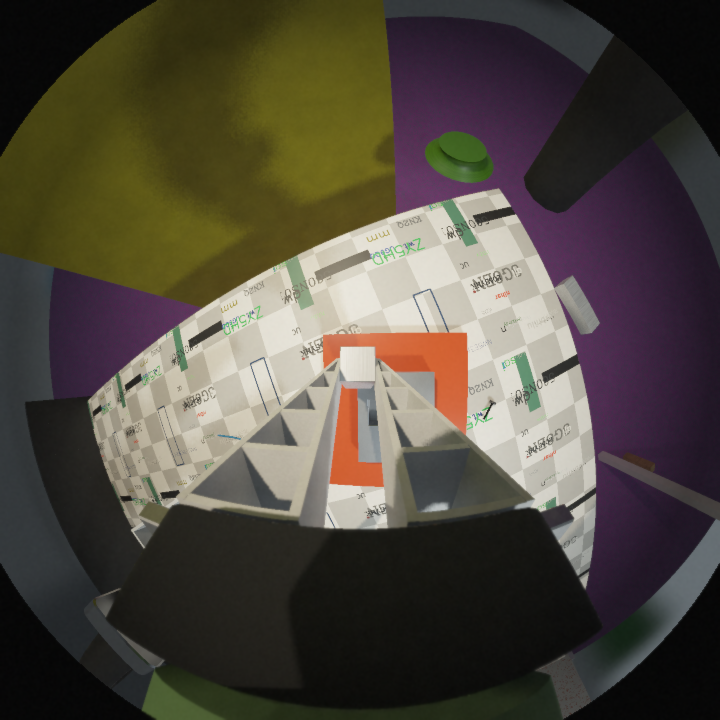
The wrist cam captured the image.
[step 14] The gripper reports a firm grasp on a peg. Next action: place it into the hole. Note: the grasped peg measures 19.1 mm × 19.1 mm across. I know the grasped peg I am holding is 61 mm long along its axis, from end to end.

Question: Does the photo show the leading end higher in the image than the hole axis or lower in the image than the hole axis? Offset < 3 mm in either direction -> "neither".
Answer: Higher

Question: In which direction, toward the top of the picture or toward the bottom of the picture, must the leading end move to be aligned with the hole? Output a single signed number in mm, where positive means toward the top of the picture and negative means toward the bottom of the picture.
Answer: -30.5

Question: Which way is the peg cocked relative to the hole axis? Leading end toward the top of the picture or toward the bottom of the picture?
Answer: Down

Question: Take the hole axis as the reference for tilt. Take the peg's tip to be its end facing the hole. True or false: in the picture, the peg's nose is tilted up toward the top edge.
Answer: False

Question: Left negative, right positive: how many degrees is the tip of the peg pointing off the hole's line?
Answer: -7°

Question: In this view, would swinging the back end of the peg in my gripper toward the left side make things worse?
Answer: No

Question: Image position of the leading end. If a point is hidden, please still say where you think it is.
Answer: (358, 376)

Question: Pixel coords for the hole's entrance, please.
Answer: (381, 413)

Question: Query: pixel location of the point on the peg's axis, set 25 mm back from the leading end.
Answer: (358, 372)

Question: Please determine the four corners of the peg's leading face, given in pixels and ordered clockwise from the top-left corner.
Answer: (346, 364), (370, 364), (370, 388), (346, 388)

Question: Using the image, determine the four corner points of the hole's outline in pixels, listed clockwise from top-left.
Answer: (368, 400), (394, 400), (394, 425), (368, 425)

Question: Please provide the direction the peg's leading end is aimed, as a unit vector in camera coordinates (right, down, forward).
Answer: [0.00, 0.17, 0.99]

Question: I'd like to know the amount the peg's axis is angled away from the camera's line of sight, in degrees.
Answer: 6

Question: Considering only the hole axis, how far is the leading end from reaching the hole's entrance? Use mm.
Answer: Unclear when looking along the axis: probably 4 to 26 mm. A side view would help.

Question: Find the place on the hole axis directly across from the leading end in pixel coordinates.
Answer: (380, 415)

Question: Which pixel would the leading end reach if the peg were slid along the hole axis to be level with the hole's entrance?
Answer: (360, 375)
